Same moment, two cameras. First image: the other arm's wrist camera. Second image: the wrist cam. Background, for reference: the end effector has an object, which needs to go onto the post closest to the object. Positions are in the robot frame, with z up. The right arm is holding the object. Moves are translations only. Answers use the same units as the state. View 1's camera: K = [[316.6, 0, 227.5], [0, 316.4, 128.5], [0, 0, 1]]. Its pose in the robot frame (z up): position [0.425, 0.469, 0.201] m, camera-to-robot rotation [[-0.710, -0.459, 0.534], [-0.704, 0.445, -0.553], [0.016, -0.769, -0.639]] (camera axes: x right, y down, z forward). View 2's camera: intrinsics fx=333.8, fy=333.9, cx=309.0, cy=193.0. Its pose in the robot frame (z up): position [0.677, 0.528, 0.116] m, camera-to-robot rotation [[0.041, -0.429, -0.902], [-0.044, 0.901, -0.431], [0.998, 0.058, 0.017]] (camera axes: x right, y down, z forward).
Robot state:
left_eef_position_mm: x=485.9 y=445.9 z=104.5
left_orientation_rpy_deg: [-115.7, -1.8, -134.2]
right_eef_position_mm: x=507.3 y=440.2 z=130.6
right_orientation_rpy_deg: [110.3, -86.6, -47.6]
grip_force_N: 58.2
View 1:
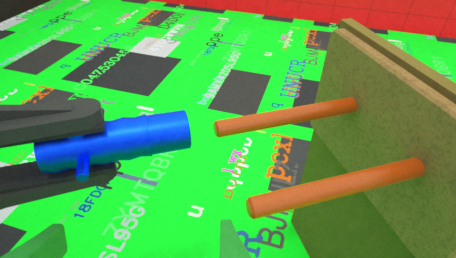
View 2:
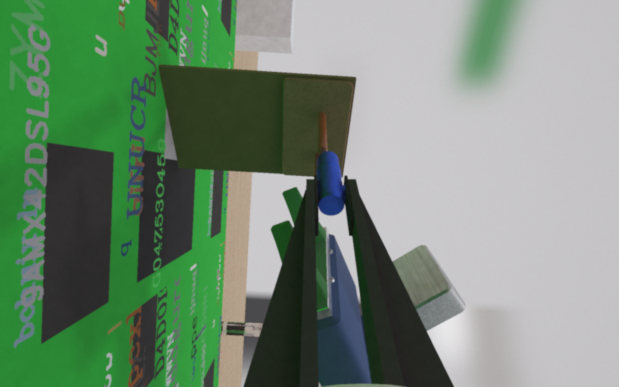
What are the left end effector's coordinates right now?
x=485.9 y=445.9 z=104.5
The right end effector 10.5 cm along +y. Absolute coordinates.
x=507.3 y=545.2 z=130.6
